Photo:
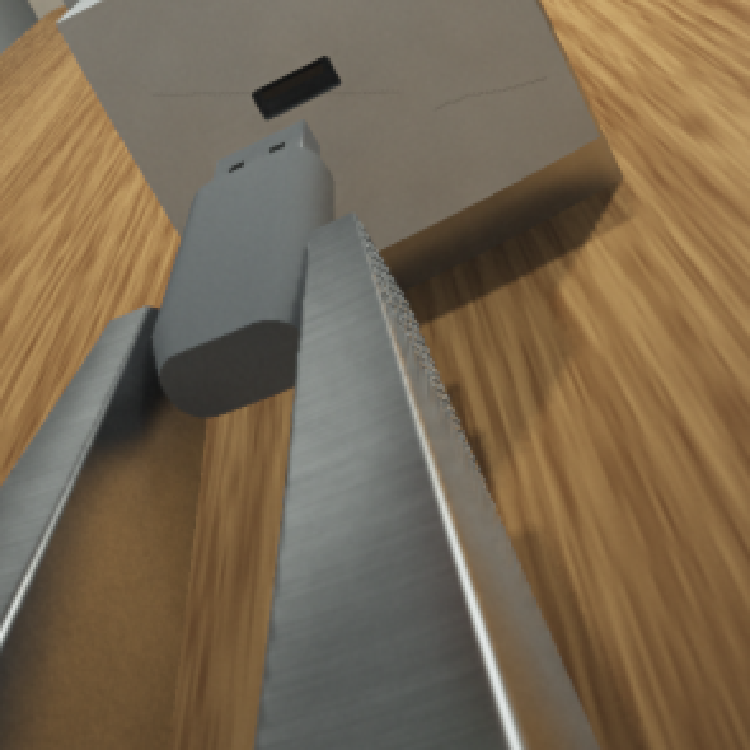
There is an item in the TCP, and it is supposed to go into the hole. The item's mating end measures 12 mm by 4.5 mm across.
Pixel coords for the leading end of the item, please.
(268, 154)

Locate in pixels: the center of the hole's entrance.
(296, 88)

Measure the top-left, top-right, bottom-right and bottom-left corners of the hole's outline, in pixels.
(249, 93), (326, 54), (342, 83), (265, 122)

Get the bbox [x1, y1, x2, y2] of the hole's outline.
[249, 54, 342, 122]

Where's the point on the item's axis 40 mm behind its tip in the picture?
(242, 334)

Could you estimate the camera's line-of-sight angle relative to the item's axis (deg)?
23 deg

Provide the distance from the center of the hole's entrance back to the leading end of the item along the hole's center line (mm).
24.3 mm

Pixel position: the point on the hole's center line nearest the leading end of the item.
(295, 146)

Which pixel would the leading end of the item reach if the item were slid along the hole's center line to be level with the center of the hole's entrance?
(273, 95)

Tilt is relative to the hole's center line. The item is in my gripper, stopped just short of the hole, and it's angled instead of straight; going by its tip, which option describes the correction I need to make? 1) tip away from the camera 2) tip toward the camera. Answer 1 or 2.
1

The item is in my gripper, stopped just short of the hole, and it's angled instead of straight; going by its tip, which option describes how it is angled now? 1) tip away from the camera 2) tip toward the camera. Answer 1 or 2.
2

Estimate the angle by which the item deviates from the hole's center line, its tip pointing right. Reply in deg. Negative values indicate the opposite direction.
1

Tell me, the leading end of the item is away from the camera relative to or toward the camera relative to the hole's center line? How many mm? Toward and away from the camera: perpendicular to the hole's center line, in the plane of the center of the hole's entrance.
Away, 1.2 mm

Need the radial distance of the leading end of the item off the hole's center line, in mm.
3.4 mm
